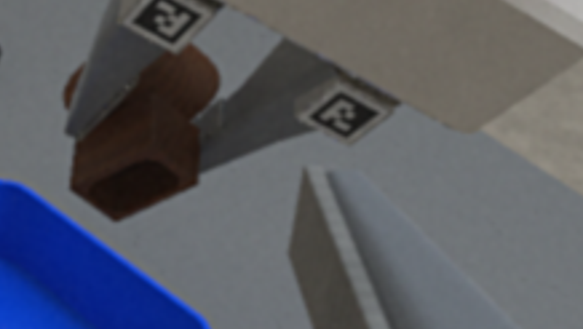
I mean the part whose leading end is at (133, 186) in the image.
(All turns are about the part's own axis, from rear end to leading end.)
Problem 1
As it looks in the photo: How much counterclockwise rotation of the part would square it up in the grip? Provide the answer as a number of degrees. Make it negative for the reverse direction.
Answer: 16

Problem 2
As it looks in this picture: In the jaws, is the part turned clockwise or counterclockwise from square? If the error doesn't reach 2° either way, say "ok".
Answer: Clockwise
